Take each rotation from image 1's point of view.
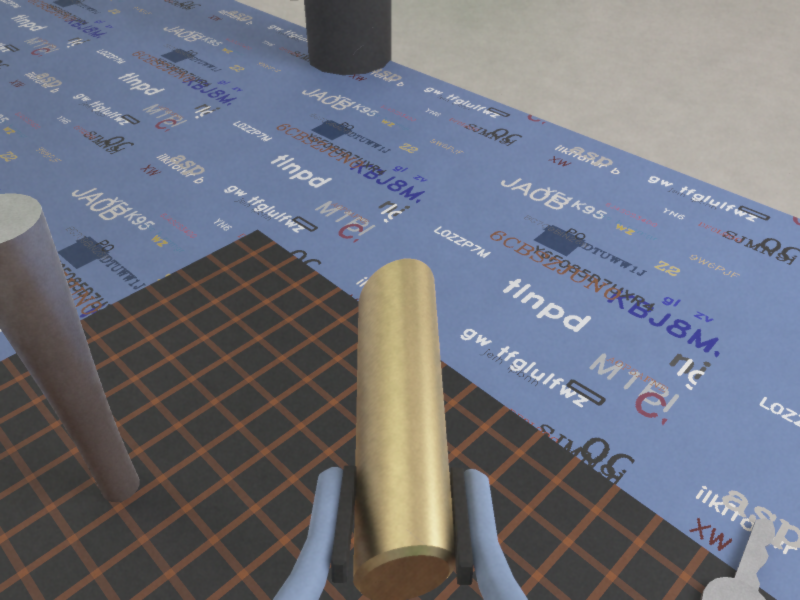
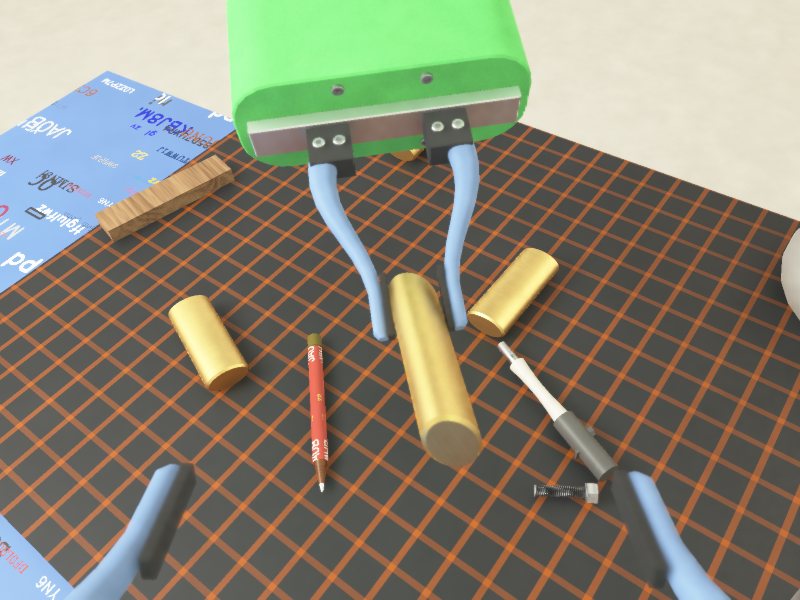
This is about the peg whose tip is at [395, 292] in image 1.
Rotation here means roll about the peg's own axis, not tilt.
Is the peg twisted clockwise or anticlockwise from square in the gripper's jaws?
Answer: Clockwise
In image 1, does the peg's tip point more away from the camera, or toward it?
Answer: Away
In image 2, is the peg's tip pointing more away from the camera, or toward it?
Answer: Toward
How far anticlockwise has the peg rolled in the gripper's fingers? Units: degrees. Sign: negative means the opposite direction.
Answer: -20
